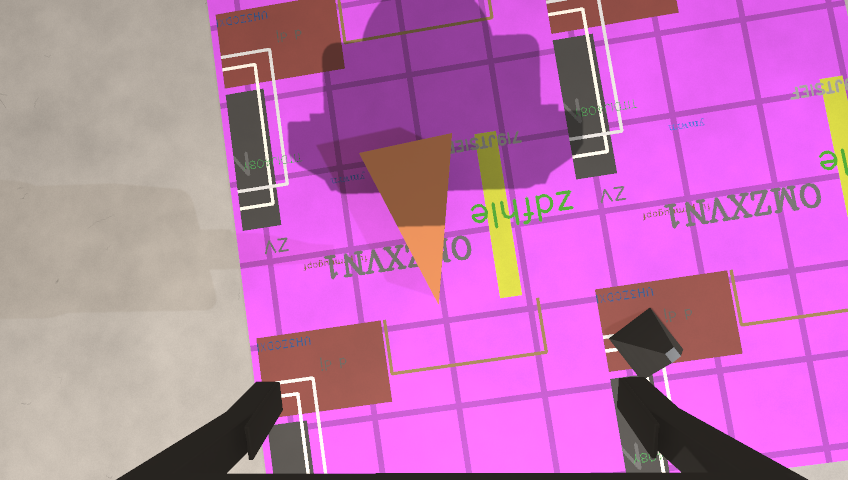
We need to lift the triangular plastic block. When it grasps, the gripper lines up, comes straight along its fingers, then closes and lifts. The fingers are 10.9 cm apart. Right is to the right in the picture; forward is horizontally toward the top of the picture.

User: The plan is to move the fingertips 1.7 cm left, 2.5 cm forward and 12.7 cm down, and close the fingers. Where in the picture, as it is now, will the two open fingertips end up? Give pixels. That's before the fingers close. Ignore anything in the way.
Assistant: (331, 291) and (505, 288)

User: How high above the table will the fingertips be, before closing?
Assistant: 2.6 cm

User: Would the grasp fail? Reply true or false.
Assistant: false

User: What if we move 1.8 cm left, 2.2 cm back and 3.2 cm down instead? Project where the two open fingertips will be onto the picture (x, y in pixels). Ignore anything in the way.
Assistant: (267, 425) and (539, 423)

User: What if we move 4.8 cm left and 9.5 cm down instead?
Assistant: (261, 339) and (457, 336)

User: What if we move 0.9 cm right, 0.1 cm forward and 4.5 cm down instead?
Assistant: (341, 361) and (595, 357)
